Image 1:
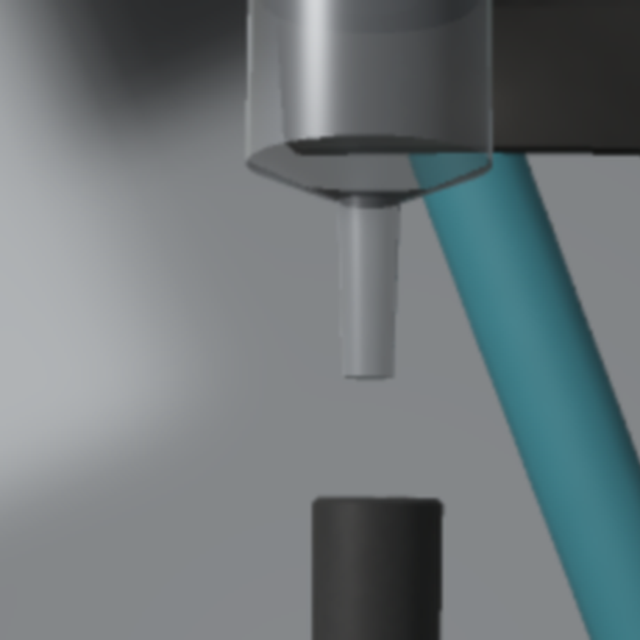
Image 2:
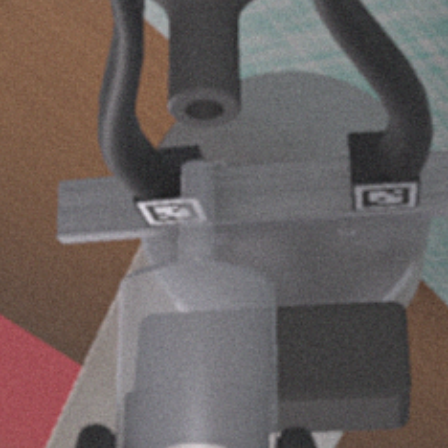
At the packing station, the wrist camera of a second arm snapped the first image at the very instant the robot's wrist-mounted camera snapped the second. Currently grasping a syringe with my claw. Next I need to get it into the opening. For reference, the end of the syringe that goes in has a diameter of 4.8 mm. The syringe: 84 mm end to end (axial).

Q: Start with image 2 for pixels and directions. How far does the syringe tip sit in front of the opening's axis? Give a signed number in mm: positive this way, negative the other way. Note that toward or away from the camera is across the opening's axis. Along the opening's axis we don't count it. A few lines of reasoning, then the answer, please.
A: Image 2: tip at (197, 167), opening at (204, 110)
Image 1: tip at (367, 377), opening at (377, 497)
Let g be the gap along the axis, d the offset away from image 2's camera, and s the offset to the right in image 2
s ≈ -0.9 mm
In image 2 it looks 7.4 mm out along the axis: 0.85 g + 0.52 d = 7.4
In image 1 it looks 9.2 mm out along the axis: 1.0 g = 9.2
Solving: g = 9.2 mm, d = -0.8 mm
=> 0.8
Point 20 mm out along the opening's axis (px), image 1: (379, 236)
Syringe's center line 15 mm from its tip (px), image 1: (369, 186)
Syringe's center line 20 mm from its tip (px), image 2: (197, 314)
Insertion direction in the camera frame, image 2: [0.02, -0.94, 0.33]
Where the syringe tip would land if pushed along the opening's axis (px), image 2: (197, 107)
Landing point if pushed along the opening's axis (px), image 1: (367, 496)

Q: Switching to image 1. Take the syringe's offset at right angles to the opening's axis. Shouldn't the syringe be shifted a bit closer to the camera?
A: Yes

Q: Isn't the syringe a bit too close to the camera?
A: No
